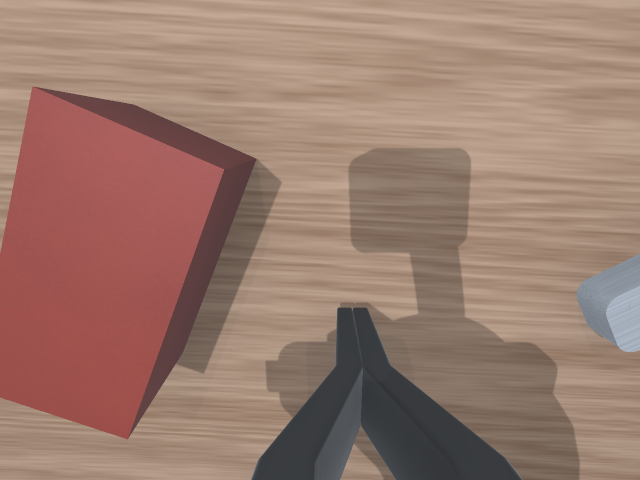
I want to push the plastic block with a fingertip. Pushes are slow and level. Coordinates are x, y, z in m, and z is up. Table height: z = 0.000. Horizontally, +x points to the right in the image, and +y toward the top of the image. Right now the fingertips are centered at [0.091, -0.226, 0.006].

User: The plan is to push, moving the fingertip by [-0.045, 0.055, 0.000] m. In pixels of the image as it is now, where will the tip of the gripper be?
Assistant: [201, 165]

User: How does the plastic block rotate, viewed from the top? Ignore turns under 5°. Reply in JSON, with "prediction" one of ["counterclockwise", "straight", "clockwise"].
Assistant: {"prediction": "counterclockwise"}
